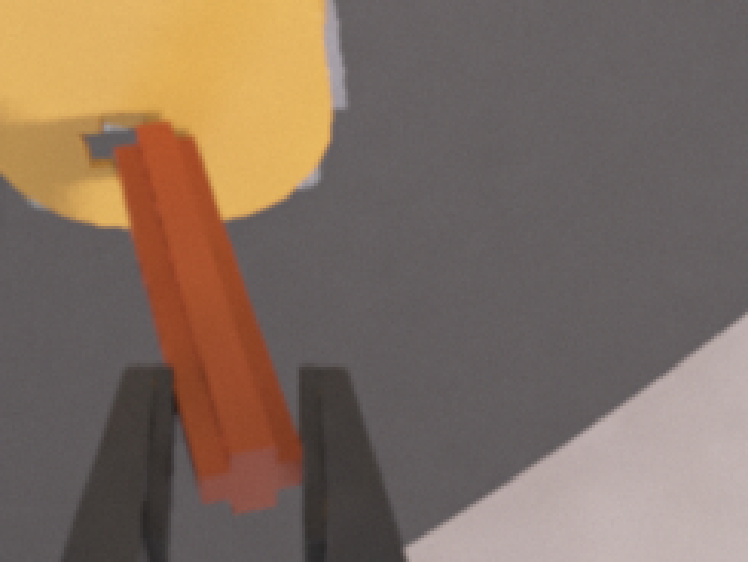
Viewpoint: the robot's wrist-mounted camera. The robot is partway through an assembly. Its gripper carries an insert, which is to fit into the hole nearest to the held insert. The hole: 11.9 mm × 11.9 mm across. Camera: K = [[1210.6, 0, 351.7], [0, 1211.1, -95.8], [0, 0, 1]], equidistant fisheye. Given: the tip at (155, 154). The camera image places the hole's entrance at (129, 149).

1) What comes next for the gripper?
Tilt the insert's rear end 14° left and 5° away from the camera, pivoting on its tip. Roll it 8° counterclockwise, as seen from its rear end. Move the insert 3.4 mm left and 2.3 mm away from the camera. Then slide it straight in.
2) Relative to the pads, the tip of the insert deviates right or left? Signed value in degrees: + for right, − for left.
-14
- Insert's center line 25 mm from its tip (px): (195, 292)
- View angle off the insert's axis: 40°
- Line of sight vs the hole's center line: 43°
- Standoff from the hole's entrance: 2.8 mm
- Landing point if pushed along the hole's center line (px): (157, 140)
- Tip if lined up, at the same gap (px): (127, 163)
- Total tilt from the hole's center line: 14°
